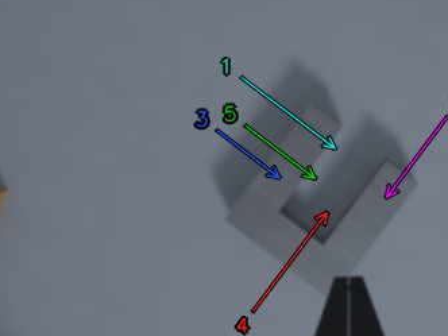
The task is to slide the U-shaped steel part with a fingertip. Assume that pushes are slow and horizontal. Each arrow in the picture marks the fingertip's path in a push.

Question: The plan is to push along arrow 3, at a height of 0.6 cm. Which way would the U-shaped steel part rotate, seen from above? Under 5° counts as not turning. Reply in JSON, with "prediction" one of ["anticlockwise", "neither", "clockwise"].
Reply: {"prediction": "neither"}
